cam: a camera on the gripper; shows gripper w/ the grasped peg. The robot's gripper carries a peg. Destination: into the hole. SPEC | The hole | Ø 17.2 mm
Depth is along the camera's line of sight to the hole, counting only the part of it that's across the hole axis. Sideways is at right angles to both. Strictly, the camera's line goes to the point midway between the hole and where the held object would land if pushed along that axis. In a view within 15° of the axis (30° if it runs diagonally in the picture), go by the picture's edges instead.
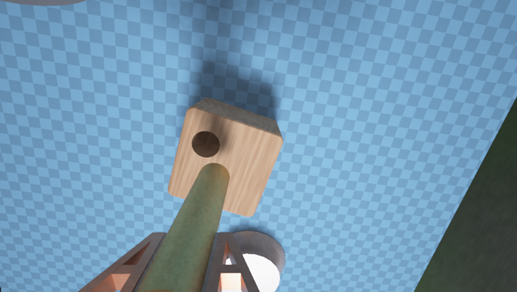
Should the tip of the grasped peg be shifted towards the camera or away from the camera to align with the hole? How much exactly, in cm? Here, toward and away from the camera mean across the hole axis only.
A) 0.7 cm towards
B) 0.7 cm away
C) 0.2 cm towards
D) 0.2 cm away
A
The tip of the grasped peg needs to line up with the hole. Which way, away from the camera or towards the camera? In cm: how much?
Towards, 0.7 cm
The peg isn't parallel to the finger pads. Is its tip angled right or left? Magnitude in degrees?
0°
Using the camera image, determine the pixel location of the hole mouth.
(205,144)
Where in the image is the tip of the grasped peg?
(215,175)
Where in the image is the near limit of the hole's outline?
(211,132)
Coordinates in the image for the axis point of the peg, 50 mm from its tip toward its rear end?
(190,240)
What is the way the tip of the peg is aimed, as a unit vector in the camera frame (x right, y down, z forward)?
[-0.01, -0.34, 0.94]
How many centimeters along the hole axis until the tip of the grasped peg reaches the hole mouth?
1.7 cm
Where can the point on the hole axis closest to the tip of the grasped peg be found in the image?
(199,155)
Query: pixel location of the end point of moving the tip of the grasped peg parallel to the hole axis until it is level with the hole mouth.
(219,162)
